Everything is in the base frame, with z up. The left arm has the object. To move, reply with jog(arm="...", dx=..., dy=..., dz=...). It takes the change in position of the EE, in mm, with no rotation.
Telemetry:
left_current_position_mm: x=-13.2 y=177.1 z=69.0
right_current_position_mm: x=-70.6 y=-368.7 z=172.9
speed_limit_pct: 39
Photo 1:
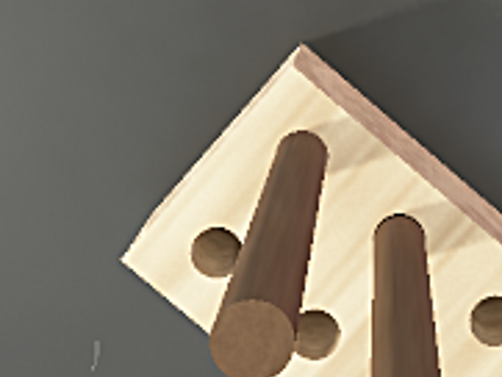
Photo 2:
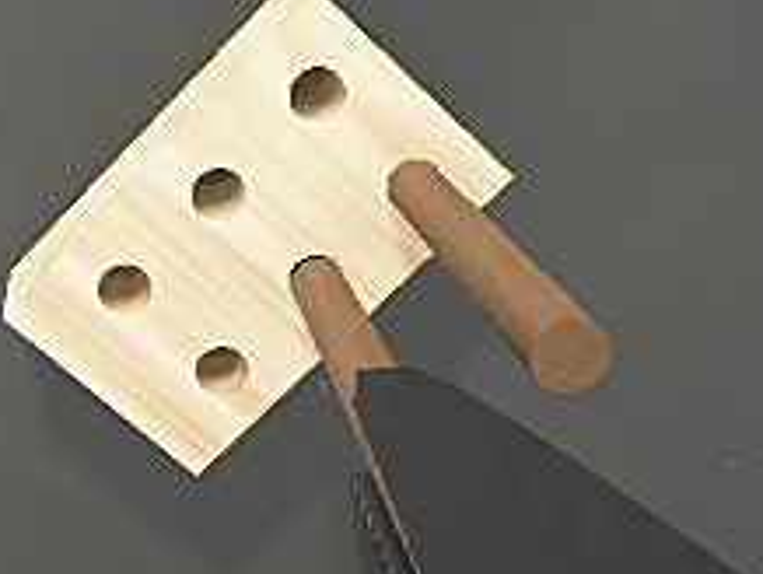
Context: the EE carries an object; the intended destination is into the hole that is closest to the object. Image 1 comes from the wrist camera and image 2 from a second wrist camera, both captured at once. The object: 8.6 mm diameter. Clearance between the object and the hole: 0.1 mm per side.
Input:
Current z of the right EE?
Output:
172.9 mm
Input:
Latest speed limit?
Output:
39%
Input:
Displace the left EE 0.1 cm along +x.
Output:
jog(arm="left", dx=1.0, dy=0.0, dz=0.0)
